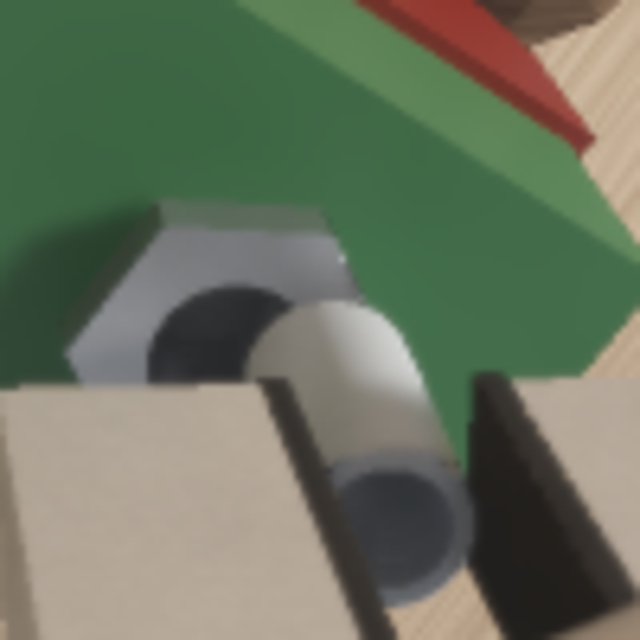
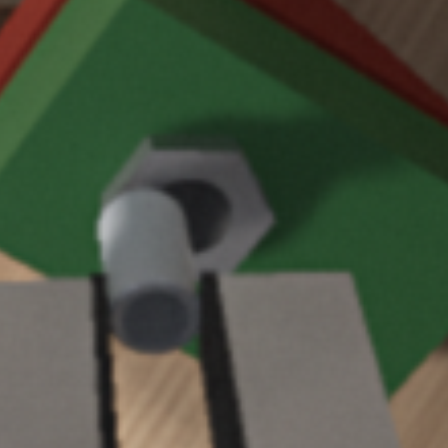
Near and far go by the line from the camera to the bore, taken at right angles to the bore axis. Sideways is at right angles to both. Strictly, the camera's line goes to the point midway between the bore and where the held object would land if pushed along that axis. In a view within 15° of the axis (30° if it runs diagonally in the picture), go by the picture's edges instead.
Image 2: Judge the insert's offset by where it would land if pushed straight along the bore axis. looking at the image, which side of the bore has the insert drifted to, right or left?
left
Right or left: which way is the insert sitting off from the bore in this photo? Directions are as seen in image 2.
left
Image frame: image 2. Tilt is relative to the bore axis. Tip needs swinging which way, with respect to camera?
Away from the camera.
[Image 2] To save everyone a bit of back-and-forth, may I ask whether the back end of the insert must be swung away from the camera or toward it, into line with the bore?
Toward
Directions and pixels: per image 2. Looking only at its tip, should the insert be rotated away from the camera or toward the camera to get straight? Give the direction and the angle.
Away from the camera, 2°
